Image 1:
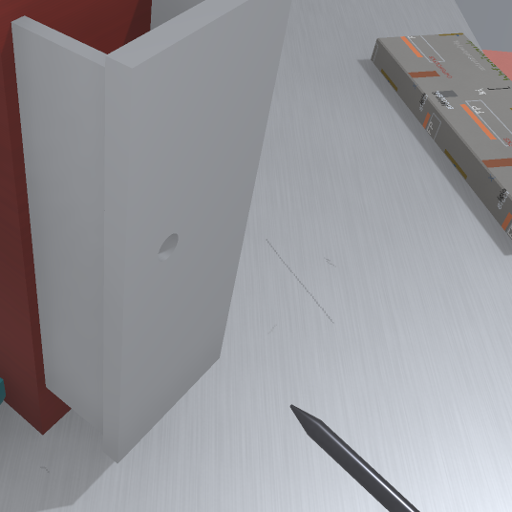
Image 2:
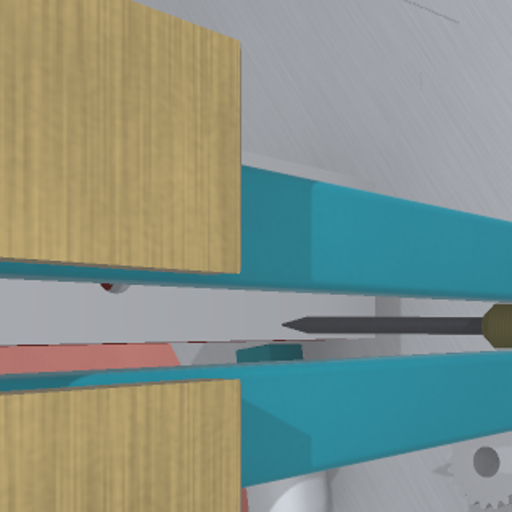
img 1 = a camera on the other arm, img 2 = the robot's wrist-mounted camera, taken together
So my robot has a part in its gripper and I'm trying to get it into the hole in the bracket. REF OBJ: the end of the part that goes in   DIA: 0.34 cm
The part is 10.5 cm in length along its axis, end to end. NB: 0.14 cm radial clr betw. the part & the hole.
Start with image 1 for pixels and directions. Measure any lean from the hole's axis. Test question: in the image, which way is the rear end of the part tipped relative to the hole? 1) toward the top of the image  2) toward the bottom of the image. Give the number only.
2

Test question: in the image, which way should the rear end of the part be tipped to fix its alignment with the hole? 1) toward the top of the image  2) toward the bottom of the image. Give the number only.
1

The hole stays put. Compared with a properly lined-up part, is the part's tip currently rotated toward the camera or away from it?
The tip is rotated 13° toward the camera.

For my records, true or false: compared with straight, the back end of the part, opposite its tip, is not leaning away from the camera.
False
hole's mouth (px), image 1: (168, 247)
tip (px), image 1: (290, 405)
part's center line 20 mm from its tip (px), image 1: (386, 494)
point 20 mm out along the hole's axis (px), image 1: (254, 301)
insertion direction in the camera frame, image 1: [-0.74, -0.47, 0.49]
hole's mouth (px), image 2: (115, 277)
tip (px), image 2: (282, 324)
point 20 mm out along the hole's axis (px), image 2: (189, 275)
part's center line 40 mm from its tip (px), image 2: (486, 325)
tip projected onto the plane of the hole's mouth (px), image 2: (153, 324)
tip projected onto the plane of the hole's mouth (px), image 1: (135, 299)

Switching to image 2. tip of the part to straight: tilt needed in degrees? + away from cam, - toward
+16°

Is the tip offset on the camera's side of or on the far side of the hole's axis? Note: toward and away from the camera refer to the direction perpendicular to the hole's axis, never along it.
far side

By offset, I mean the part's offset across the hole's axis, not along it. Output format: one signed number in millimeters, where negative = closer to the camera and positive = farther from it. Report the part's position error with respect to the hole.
6.9
